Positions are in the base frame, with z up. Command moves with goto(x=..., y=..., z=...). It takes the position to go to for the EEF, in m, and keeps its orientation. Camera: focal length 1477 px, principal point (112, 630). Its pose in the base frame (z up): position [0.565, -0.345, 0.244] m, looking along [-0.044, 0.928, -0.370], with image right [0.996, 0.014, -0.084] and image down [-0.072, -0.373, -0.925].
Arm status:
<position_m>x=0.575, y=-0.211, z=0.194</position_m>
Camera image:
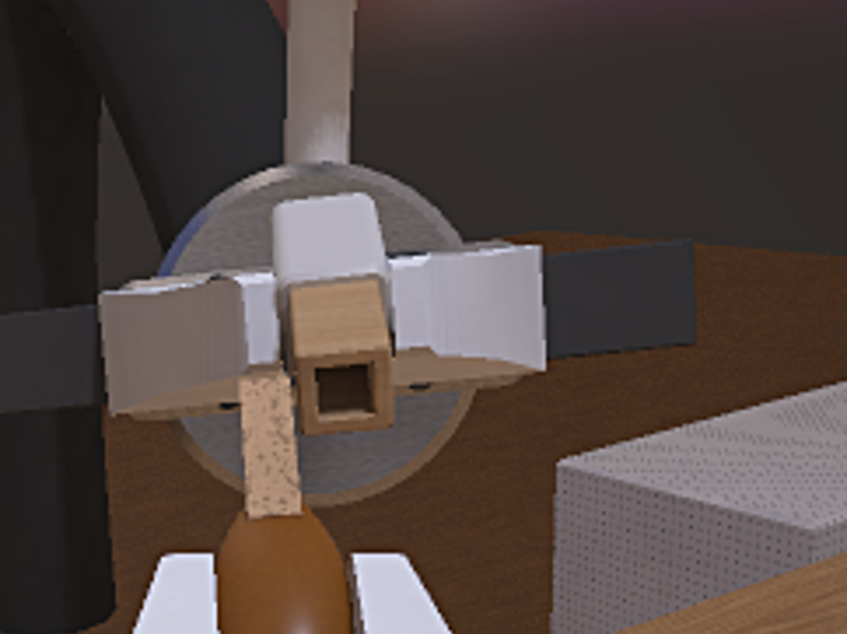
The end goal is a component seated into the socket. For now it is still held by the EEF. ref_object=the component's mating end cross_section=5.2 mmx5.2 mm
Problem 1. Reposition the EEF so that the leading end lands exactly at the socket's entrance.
goto(x=0.583, y=-0.210, z=0.193)
